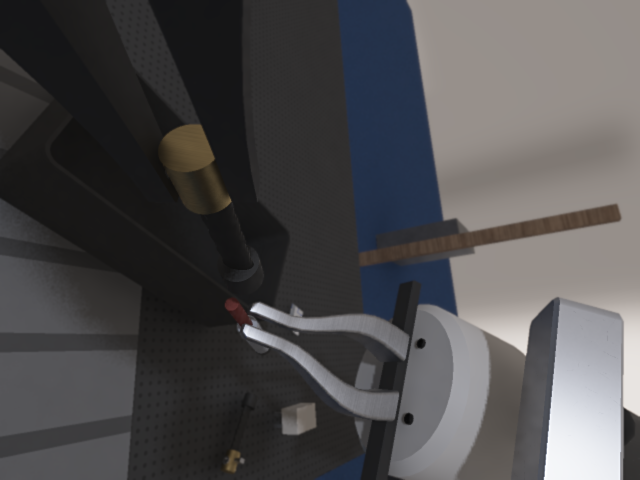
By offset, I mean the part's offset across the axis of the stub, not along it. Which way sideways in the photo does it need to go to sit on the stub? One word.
left
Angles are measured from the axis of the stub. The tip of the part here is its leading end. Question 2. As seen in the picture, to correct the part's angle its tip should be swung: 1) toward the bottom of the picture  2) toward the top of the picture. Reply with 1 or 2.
2
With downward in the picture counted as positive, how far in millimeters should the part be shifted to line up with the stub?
+6.3 mm
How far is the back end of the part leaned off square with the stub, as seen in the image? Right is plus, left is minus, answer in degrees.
2°
